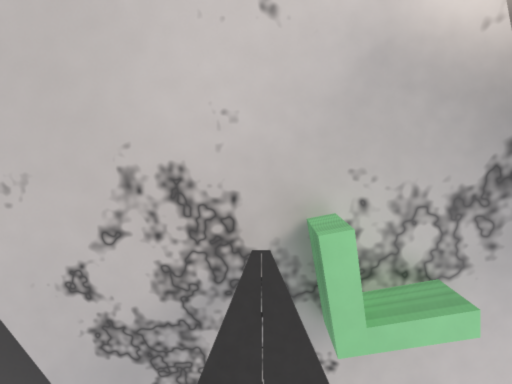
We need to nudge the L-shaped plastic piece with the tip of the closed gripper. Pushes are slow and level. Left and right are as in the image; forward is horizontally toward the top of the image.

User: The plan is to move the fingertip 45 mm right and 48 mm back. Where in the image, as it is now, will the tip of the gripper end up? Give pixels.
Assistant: (335, 333)

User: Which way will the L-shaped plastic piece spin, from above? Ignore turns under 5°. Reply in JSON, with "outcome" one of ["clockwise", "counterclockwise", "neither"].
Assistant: {"outcome": "counterclockwise"}

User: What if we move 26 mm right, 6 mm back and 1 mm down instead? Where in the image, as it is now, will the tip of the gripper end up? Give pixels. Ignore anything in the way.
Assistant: (306, 269)

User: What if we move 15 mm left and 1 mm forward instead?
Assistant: (234, 258)
